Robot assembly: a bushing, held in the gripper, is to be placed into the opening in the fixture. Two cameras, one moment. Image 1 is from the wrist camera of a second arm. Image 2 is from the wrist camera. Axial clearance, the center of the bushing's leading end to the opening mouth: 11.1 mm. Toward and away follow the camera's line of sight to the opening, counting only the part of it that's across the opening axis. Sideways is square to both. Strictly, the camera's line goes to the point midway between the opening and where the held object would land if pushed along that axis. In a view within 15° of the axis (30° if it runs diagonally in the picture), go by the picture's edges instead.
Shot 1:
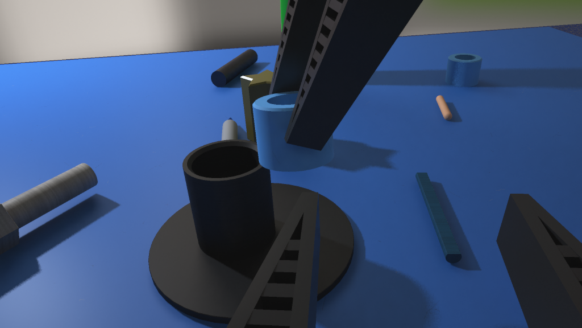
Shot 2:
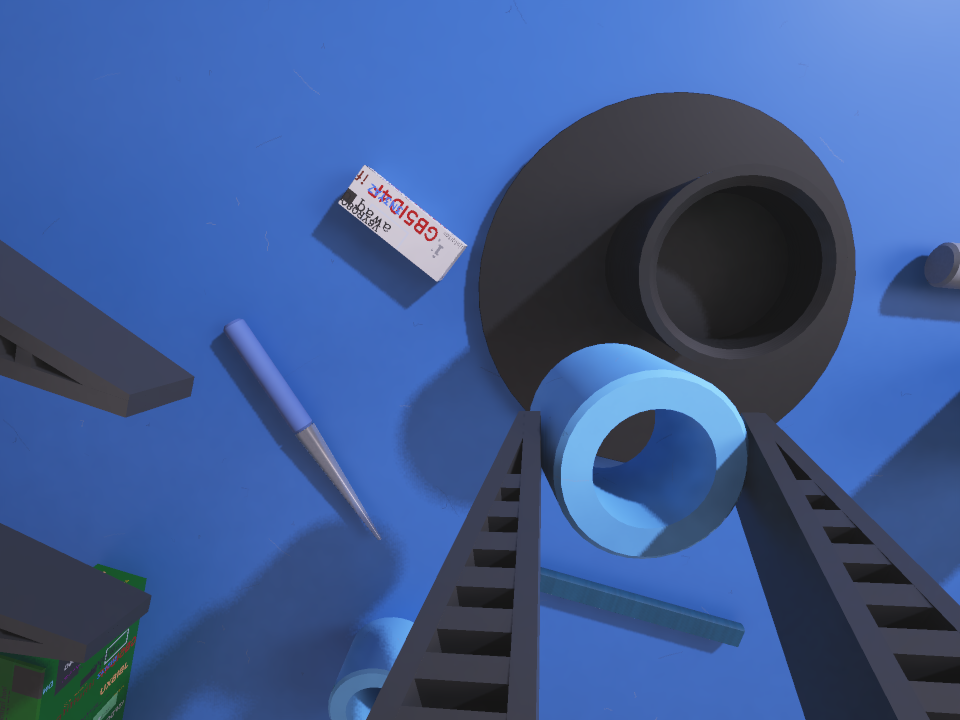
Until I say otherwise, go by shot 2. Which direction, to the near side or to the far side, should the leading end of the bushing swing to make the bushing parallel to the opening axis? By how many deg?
Far side, 7°
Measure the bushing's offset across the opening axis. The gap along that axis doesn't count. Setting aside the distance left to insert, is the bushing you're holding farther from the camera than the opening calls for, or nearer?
Nearer
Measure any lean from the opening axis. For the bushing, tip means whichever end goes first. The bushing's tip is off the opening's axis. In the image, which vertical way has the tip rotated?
Down
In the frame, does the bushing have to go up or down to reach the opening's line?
It has to go up in the frame.
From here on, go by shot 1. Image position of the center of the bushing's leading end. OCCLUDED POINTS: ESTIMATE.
(296, 157)
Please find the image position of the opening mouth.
(225, 158)
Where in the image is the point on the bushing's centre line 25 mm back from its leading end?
(291, 105)
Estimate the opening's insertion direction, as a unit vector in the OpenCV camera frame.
[0.05, 0.87, 0.48]
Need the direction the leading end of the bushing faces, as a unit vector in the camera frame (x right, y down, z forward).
[0.08, 0.93, 0.35]
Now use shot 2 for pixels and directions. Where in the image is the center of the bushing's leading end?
(607, 421)
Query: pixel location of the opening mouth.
(741, 270)
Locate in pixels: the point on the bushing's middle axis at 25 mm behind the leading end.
(648, 463)
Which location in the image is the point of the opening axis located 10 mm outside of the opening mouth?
(760, 272)
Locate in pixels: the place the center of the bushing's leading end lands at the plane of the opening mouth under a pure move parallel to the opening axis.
(599, 407)
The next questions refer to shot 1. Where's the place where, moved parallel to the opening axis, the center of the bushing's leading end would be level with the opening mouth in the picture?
(297, 177)
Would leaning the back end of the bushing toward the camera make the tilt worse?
No
